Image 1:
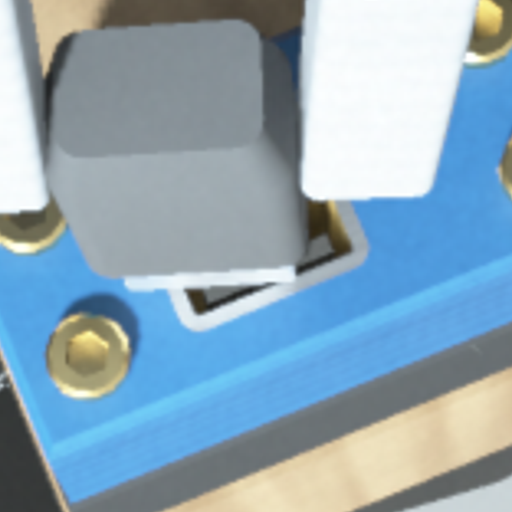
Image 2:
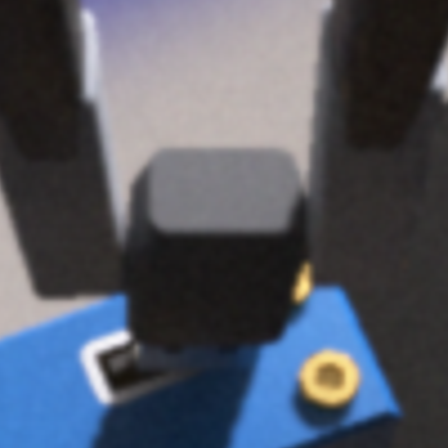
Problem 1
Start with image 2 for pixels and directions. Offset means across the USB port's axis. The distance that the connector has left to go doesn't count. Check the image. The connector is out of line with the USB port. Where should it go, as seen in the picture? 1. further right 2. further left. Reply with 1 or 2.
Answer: 2

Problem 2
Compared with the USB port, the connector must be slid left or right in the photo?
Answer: Left

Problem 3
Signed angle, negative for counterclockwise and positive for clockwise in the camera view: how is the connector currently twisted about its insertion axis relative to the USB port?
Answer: 20°

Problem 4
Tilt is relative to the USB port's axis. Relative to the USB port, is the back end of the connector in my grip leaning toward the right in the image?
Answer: Yes

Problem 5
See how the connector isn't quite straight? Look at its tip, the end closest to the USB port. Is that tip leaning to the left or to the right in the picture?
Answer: Left

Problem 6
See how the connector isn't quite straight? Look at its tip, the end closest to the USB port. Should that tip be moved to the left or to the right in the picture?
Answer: Right
